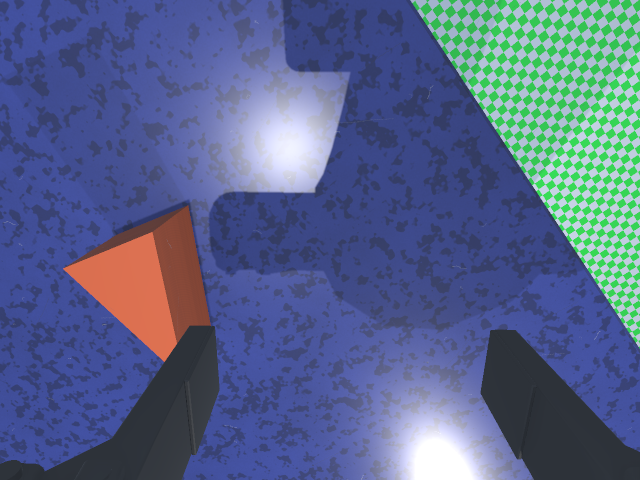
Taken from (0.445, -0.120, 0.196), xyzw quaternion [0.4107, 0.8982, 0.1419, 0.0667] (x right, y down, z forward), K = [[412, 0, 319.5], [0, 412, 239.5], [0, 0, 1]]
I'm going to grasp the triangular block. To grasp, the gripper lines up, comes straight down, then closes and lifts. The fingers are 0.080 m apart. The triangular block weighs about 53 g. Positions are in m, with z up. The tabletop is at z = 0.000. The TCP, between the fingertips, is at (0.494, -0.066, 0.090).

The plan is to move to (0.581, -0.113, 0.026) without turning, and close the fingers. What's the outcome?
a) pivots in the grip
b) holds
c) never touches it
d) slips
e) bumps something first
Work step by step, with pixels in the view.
Open fingertips: (59, 342) and (228, 344)
Their height above the table: 0.026 m
Way in: clear.
The fingers overlap it by 0.018 m from their tips.
Width at the pads: 0.012 m
Once gripped, the pads press on it about 15° from head-on.
Weight: about 53 g
Center of mass: (156, 275), 0.033 m horizontally from the middle of where it's gripped
The pads can hold that.
Answer: b

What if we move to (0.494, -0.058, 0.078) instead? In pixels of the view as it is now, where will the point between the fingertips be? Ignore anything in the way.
(367, 352)

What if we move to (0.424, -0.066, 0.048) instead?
(473, 164)

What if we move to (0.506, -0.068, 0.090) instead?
(319, 380)

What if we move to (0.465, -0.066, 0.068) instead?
(404, 265)
